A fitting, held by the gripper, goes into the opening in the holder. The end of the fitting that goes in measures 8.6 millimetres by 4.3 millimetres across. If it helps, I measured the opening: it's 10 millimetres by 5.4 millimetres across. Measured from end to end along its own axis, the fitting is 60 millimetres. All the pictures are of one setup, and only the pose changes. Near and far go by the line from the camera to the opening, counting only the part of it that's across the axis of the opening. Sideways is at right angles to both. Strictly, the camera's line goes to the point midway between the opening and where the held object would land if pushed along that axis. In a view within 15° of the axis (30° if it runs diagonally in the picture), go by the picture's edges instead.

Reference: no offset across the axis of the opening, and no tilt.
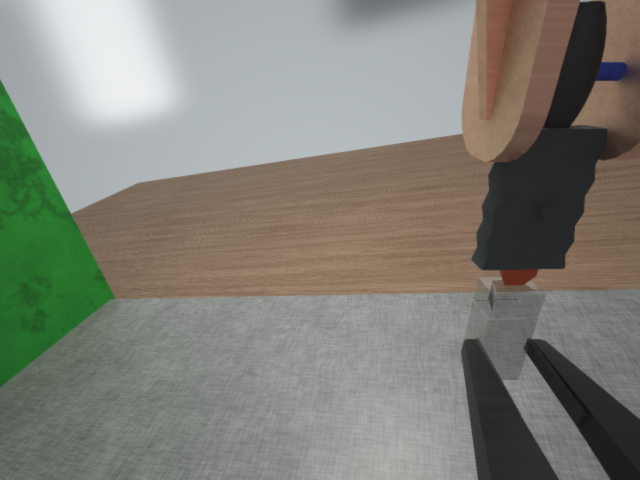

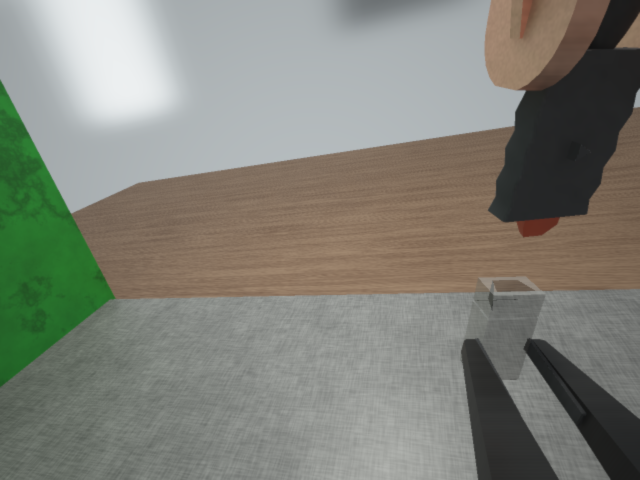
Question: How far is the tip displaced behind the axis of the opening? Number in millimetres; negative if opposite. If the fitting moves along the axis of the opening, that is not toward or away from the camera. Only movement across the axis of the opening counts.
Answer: -1
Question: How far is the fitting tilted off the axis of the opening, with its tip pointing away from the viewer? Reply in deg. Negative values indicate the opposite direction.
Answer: 6
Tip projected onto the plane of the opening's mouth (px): [513, 288]
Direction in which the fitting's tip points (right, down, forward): [0.01, 0.86, 0.51]

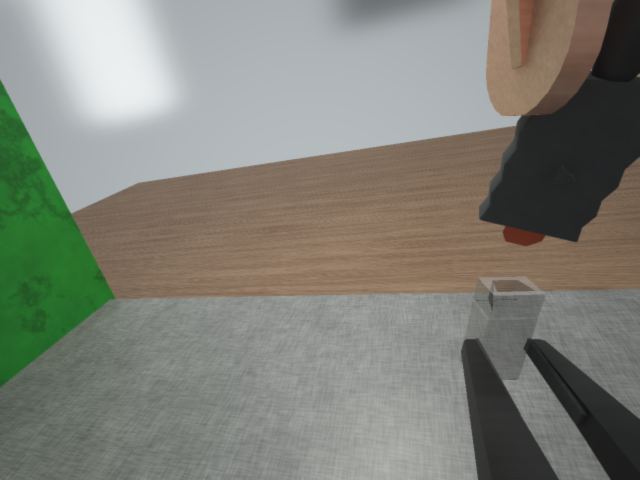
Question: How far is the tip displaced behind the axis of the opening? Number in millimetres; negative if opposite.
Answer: 1
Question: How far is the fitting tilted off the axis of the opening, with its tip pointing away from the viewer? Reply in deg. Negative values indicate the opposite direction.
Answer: 13
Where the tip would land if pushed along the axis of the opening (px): [504, 282]
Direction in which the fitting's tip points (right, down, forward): [-0.04, 0.75, 0.66]

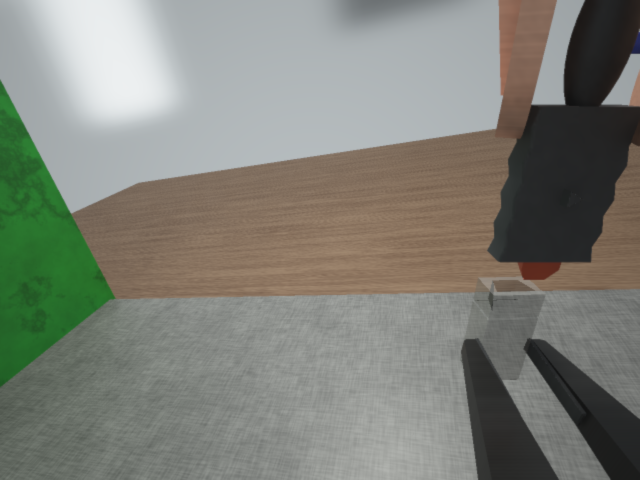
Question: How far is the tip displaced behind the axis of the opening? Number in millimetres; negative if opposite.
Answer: -3
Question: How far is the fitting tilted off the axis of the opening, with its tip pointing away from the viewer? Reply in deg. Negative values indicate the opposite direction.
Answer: 0
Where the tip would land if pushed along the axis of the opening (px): [525, 296]
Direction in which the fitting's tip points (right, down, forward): [0.00, 0.91, 0.41]
